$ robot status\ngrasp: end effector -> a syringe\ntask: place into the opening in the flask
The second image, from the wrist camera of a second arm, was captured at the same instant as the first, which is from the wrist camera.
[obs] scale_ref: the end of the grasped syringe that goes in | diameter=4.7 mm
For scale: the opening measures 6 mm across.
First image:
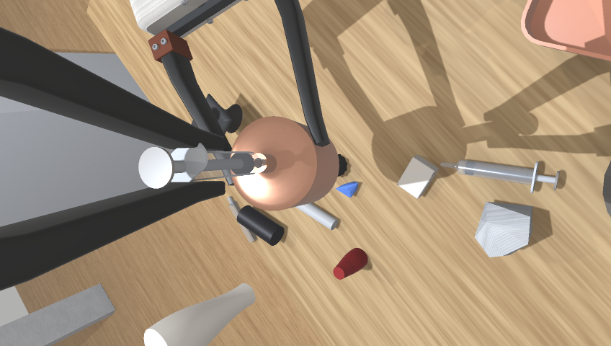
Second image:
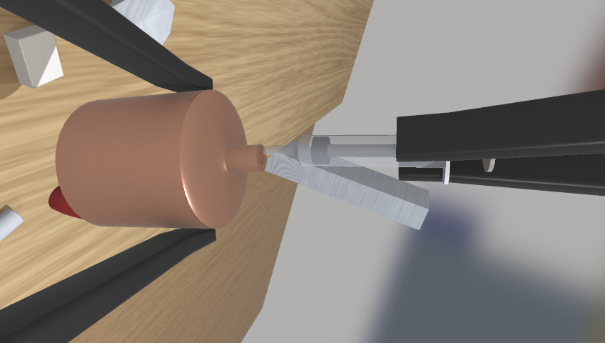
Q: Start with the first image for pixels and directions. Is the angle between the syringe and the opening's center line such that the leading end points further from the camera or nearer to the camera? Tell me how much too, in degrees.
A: Nearer, 1°
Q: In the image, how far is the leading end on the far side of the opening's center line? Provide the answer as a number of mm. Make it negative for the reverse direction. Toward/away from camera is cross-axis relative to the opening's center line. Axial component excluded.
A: -4
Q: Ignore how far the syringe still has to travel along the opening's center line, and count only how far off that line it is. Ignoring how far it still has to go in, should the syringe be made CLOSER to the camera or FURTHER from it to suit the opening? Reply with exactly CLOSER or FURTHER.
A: FURTHER
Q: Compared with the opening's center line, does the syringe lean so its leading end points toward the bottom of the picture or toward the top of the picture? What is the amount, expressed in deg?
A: Up, 3°
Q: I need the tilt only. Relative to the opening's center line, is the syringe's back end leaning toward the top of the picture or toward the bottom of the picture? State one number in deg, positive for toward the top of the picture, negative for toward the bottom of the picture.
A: -3
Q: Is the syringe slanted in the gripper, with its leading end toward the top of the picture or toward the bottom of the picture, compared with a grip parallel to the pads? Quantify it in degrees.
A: Up, 3°
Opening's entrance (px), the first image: (258, 162)
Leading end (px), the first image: (263, 162)
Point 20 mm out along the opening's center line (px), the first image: (242, 161)
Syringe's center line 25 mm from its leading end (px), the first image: (241, 163)
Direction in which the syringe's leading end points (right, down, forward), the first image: [0.34, -0.06, 0.94]
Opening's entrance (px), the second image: (261, 158)
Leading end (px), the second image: (264, 150)
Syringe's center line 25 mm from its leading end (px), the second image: (321, 150)
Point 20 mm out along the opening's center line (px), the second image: (306, 156)
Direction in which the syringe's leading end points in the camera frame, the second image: [-0.97, -0.02, 0.24]
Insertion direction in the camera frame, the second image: [-0.96, 0.02, 0.28]
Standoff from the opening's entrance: 1 mm
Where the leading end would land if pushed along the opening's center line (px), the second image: (262, 150)
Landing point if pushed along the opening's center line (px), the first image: (263, 162)
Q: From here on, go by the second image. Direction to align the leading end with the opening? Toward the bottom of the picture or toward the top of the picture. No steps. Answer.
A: Down
